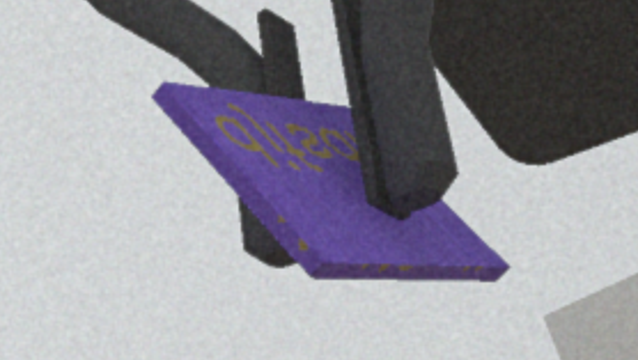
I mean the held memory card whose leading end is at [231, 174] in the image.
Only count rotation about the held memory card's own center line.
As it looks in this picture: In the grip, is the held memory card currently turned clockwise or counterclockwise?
counterclockwise
